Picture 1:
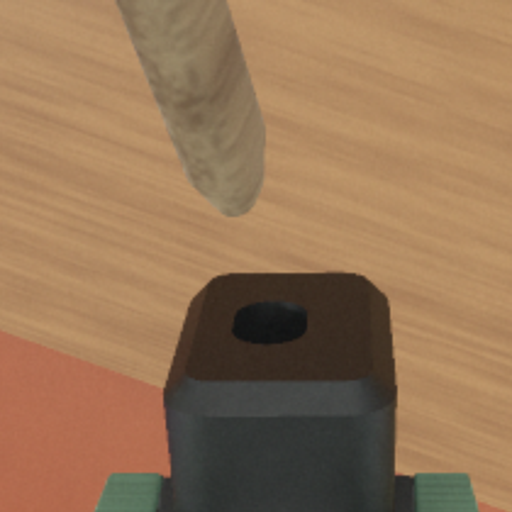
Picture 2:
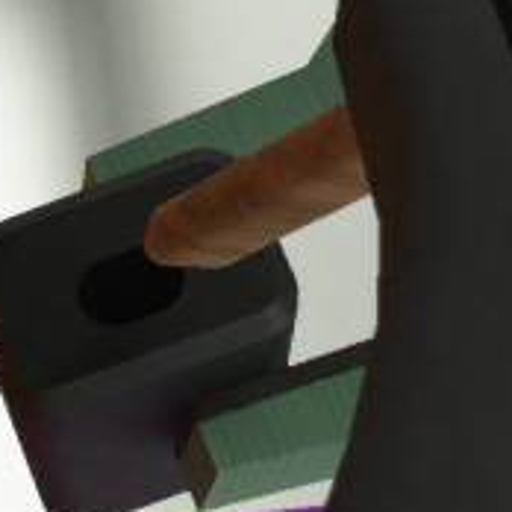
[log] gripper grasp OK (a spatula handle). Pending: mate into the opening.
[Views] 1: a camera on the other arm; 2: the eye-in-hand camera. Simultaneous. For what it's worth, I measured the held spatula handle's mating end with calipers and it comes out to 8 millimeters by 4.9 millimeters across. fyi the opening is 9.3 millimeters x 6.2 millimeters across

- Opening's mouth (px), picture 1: [270, 321]
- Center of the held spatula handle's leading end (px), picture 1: [241, 193]
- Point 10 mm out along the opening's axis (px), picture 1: [265, 200]
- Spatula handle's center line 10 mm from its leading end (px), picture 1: [200, 78]
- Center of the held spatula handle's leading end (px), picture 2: [171, 247]
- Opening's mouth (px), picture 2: [130, 285]
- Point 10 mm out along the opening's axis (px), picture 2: [127, 249]
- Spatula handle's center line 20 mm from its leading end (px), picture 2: [302, 177]
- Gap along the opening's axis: 11.4 mm
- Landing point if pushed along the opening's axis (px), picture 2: [172, 289]
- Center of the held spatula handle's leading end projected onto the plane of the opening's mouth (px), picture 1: [248, 337]
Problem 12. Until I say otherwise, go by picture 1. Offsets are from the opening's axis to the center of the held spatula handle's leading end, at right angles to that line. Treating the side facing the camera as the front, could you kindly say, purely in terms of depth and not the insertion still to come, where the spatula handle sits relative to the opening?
In front of it
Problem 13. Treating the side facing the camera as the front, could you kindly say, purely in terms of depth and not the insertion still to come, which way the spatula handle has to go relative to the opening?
Toward the back
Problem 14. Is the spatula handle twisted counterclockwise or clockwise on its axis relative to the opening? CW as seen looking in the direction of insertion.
Clockwise
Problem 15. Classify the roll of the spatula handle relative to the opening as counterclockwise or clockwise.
Clockwise
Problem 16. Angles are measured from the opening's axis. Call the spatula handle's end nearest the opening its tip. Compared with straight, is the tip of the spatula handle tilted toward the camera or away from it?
The tip is tilted 25° away from the camera.
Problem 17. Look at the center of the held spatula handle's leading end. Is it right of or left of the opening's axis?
Left
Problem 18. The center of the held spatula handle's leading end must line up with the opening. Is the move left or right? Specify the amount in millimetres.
Right, 1.8 mm
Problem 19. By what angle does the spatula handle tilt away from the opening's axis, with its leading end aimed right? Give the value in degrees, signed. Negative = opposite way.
13
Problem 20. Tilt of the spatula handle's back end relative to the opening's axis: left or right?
Left
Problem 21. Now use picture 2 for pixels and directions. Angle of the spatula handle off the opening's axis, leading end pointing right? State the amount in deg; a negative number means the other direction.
-28
